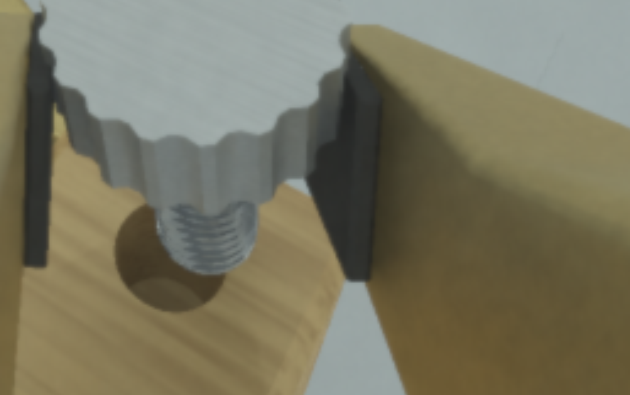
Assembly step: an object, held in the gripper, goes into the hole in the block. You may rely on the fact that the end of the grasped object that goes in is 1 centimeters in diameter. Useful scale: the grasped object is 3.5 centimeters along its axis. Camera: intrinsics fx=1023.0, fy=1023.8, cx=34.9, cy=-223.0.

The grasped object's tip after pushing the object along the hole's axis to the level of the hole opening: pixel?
(205, 242)

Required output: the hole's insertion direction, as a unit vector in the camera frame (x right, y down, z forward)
[0.03, 0.77, 0.64]

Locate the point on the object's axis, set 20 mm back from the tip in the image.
(198, 113)

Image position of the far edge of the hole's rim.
(178, 201)

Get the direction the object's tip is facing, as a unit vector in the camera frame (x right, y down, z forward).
[0.14, 0.77, 0.62]

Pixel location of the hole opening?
(170, 253)

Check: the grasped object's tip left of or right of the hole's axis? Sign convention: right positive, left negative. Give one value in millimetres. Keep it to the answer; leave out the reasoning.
3.2

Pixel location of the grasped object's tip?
(207, 227)

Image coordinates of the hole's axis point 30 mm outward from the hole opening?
(190, 80)

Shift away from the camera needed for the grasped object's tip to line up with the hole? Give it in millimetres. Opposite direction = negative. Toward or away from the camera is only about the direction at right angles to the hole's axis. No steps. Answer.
-1.9

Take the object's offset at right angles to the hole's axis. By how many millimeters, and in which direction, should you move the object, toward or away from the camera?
1.9 mm toward the camera

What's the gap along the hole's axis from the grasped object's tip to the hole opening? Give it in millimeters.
3.1 mm

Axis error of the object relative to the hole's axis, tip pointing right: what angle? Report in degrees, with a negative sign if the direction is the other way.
6

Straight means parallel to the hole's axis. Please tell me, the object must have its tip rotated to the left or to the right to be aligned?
To the left.
